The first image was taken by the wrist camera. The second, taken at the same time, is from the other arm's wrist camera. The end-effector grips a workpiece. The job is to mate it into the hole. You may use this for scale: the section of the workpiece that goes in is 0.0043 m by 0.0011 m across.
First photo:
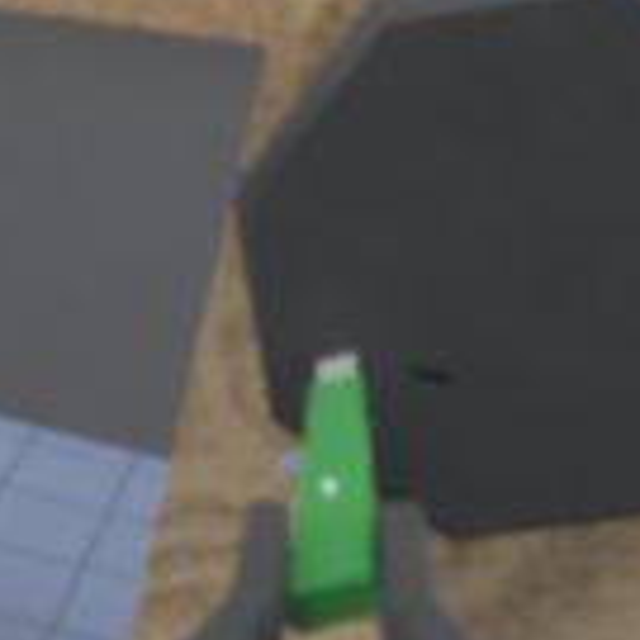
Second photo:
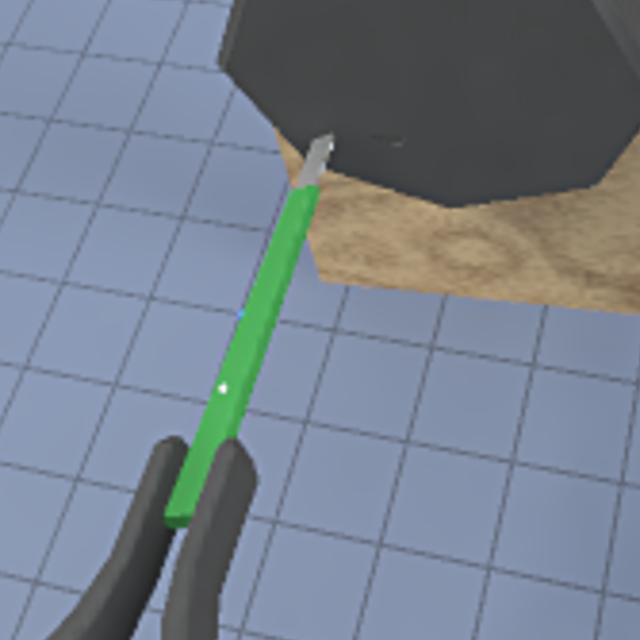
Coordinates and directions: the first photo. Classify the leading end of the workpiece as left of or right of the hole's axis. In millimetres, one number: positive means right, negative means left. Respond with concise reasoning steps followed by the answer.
Tip at (338,362), hole at (431,378)
Gap along the axis ≈ 0.3 mm
Pushed straight in, it lands at (338,361)
Its miss has a component of 91.7 px left
Scale that way ≈ 8.92 px/mm
Offset = 91.7 / 8.92 = 10.3 mm
Answer: -10.3

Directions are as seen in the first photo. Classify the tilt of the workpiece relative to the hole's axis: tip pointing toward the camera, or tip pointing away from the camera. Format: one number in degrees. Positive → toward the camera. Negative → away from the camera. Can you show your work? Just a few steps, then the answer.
Tip at (338,362)
50 mm back along its center line: (334,513)
If it were straight, that would be at (337,591)
The difference has a component of 74.7 px toward the camera
At about 11.42 px/mm, that's 74.7 / 11.42 = 6.5 mm
Its rear end leans asin(6.5 / 50) = 7° that way, so its tip points away from the camera
Answer: -7

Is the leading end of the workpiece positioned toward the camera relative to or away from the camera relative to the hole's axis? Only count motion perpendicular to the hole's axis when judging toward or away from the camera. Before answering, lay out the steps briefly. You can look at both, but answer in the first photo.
The first photo: tip at (338,362), hole at (431,378)
The second photo: tip at (325,138), hole at (390,140)
Let g be the gap along the axis, d the offset away from the first photo's camera, and s the offset to the right in the first photo
s ≈ -10.3 mm
In the first photo it looks -3.4 mm out along the axis: 0.37 g + 0.92 d + 0.08 s = -3.4
In the second photo it looks 2.1 mm out along the axis: 0.82 g + 0.47 d - 0.32 s = 2.1
Solving: g = 0.2 mm, d = -2.9 mm
Answer: Toward
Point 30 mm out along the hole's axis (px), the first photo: (450,498)
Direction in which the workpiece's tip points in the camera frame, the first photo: [0.00, -0.20, 0.98]
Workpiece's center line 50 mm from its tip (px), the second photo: (228,403)
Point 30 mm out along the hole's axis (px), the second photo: (352,306)
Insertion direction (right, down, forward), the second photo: [0.19, -0.80, 0.58]
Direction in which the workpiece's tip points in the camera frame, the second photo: [0.24, -0.71, 0.66]
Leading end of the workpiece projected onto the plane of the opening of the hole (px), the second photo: (325,137)

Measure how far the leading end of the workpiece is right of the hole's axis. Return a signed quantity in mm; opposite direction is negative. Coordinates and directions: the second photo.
-10.1

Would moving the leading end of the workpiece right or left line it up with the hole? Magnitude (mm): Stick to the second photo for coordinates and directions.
Right, 10.1 mm

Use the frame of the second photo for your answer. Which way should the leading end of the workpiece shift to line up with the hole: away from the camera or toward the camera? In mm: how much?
Toward, 3.5 mm

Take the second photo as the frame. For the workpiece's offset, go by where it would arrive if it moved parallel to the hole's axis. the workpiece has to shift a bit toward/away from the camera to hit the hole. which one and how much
toward, 3.5 mm
